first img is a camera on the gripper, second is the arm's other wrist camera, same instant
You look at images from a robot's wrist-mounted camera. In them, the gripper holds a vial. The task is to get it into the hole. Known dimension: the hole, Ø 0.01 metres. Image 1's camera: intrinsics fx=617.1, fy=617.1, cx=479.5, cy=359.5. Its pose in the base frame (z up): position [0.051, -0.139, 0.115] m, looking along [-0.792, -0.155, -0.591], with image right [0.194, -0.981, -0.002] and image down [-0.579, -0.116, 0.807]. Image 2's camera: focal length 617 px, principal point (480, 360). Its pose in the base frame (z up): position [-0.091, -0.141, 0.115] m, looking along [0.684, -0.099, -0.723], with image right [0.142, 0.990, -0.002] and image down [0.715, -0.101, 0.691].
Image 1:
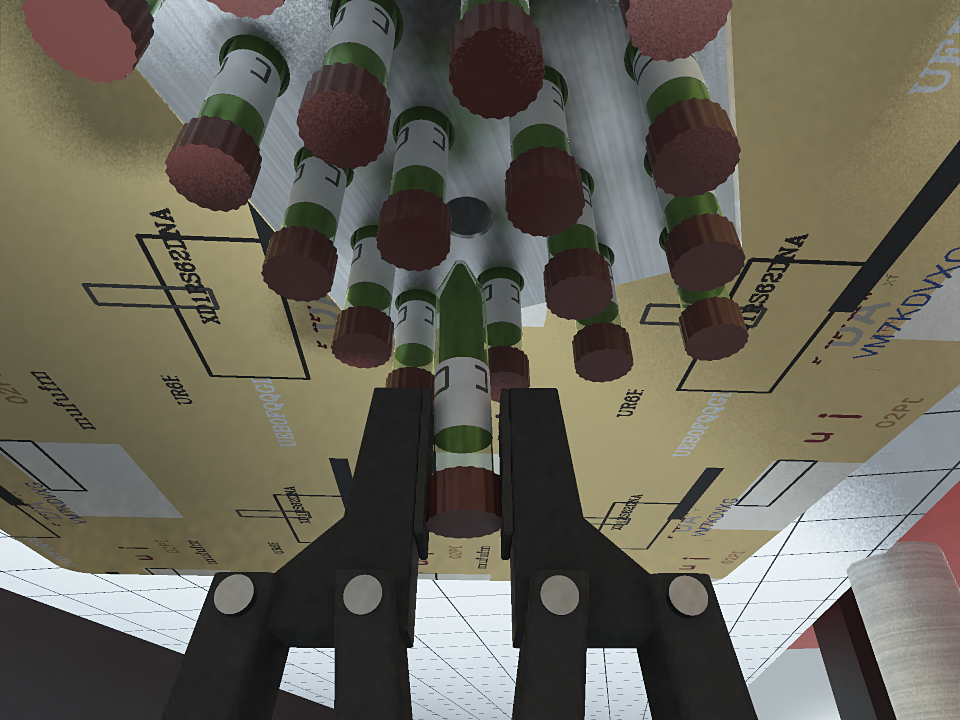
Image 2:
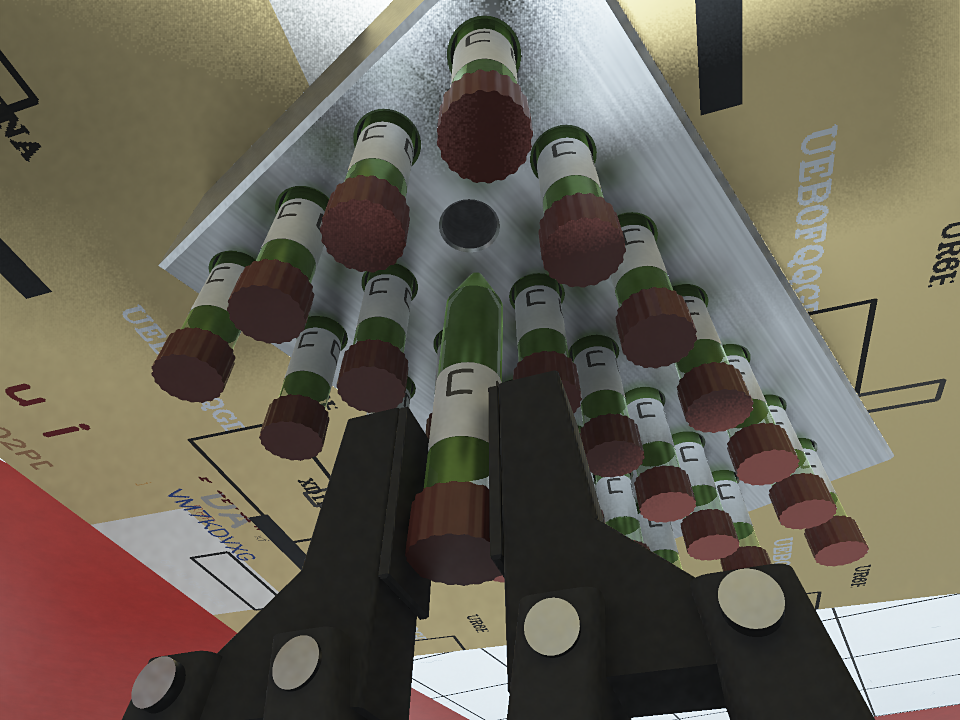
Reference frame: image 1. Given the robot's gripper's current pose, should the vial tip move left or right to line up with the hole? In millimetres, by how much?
Right, 1.0 mm
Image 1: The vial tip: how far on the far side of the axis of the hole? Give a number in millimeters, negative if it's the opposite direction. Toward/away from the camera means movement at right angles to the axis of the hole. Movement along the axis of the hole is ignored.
-1.3
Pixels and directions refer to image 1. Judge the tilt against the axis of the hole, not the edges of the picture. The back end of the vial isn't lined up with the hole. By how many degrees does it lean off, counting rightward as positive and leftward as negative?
+2°
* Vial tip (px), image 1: (460, 264)
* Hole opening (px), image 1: (466, 218)
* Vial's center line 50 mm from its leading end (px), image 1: (464, 522)
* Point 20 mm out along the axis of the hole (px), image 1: (465, 291)
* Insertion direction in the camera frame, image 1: [0.00, -0.81, 0.59]
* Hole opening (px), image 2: (469, 226)
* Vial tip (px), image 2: (476, 277)
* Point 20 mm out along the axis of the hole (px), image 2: (467, 294)
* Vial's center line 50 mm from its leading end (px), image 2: (457, 557)
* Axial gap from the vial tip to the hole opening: 14.2 mm
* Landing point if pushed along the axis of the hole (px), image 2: (476, 231)
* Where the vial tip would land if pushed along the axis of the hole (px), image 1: (461, 213)
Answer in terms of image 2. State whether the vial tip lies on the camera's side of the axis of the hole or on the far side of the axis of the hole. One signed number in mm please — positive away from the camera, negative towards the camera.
0.9
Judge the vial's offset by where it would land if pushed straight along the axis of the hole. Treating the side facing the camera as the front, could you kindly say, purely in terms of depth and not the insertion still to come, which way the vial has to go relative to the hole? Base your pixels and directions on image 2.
Toward the front
